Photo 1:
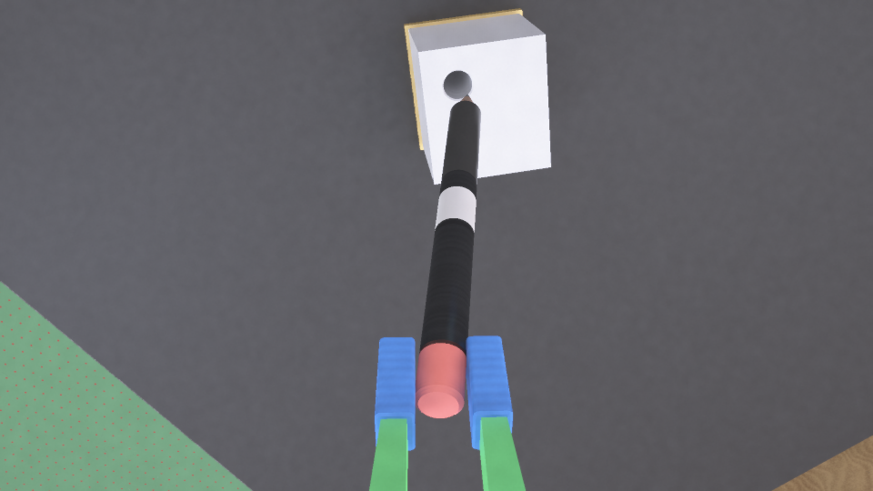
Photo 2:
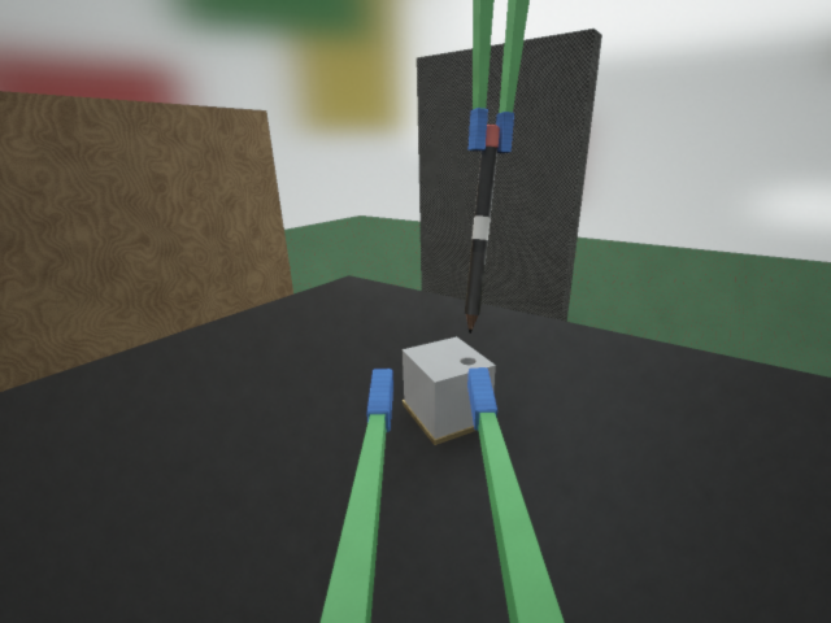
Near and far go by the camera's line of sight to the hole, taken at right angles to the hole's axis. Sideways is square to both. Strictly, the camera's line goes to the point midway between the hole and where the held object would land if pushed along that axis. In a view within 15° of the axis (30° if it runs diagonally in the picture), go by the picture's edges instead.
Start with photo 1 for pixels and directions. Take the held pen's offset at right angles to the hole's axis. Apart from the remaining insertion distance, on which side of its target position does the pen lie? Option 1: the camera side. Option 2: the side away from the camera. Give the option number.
1
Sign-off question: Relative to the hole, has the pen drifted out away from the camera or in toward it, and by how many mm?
In toward the camera, 2 mm
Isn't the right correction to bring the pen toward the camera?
No
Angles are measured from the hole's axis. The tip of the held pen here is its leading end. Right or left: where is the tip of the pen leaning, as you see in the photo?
right
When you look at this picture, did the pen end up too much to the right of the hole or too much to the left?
right
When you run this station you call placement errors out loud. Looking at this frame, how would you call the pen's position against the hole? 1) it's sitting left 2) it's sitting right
2
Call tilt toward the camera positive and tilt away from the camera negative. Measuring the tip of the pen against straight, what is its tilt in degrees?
+5°
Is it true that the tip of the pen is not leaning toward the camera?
No
